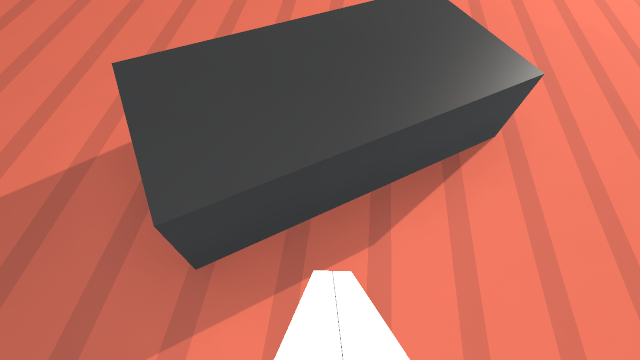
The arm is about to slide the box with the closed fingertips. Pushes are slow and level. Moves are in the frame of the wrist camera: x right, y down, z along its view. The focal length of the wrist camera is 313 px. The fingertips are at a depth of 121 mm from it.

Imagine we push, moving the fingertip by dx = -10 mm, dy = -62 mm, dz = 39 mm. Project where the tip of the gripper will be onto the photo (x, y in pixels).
(308, 133)

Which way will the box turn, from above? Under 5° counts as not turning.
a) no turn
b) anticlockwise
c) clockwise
c

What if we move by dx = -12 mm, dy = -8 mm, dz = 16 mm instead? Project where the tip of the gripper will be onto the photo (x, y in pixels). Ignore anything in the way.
(303, 248)

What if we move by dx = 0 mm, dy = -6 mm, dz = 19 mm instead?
(330, 250)
